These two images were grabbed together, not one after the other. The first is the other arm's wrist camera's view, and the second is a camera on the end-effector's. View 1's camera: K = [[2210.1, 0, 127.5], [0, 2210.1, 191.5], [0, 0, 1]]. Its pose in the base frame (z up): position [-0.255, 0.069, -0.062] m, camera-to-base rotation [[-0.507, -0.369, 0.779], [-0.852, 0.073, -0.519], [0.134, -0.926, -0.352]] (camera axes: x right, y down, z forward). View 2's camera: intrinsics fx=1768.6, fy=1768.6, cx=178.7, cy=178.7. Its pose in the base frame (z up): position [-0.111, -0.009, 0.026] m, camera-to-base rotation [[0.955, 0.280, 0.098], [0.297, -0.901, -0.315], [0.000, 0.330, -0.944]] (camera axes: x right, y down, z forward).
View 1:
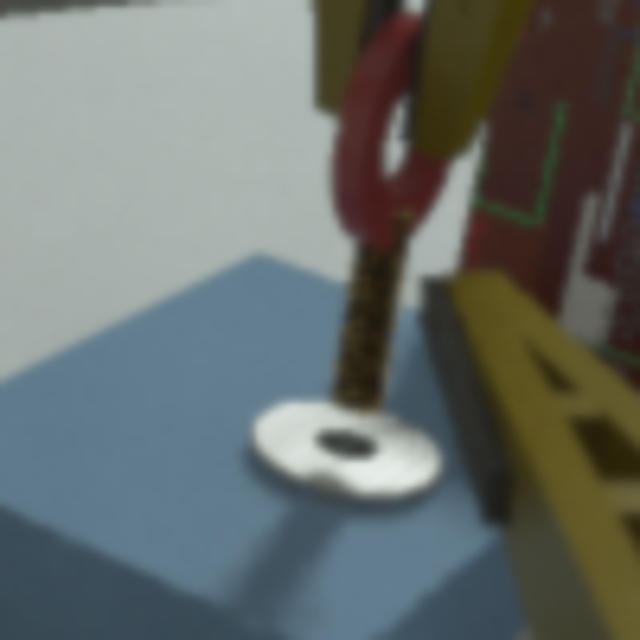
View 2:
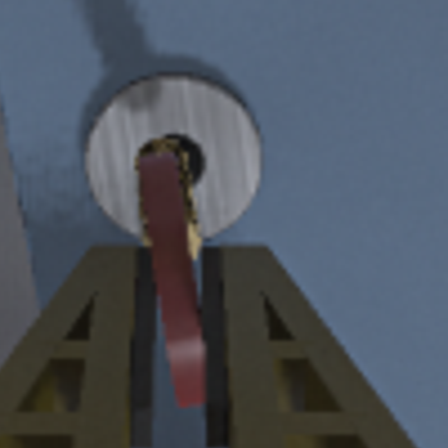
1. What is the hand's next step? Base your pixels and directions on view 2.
Tilt the held eye bolt's back end 4 degrees left and 3 degrees towards the camera, pivoting on its tip. Shift the held eye bolt 1.6 mm right and 2.3 mm away from the camera. Then guide it straight in.
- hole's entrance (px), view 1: (347, 444)
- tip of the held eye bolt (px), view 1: (355, 405)
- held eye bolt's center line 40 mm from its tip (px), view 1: (417, 36)
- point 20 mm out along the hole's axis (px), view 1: (379, 274)
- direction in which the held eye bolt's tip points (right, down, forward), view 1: [-0.13, 0.95, 0.27]
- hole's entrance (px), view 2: (174, 163)
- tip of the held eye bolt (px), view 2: (160, 160)
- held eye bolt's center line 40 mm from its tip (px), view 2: (183, 325)
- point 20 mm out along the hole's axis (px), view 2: (173, 224)
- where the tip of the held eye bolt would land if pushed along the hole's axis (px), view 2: (160, 144)
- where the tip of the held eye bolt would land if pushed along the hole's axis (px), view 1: (345, 455)
